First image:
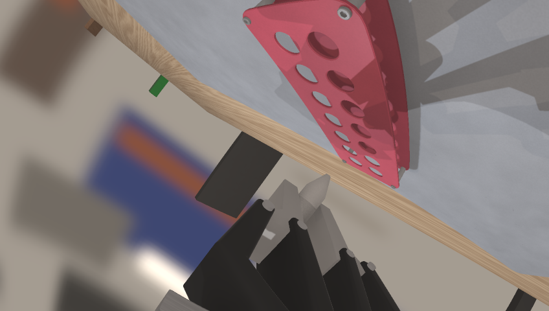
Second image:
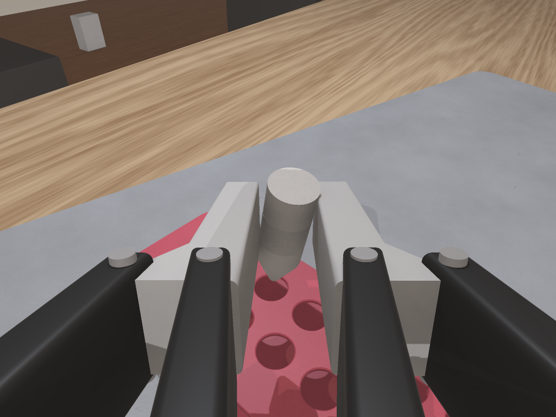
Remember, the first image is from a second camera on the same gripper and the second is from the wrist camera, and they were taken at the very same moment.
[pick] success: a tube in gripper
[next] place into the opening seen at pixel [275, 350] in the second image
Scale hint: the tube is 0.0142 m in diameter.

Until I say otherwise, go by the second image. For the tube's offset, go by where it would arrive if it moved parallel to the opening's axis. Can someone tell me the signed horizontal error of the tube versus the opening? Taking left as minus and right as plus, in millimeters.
-1 mm

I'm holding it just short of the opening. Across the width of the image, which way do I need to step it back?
To the right.

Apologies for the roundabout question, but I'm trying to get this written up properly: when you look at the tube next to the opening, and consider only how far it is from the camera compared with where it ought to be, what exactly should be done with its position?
Move it closer to the camera

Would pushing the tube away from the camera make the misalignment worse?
Yes

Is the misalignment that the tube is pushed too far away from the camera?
Yes

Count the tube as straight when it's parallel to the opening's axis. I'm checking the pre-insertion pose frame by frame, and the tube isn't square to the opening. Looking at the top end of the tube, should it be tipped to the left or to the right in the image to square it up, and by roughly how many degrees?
To the left, about 7°

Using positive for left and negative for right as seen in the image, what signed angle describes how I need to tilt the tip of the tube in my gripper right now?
-7°

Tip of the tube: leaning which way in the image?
Left

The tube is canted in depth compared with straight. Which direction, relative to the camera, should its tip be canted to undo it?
Toward the camera

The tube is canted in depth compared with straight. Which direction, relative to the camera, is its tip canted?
Away from the camera
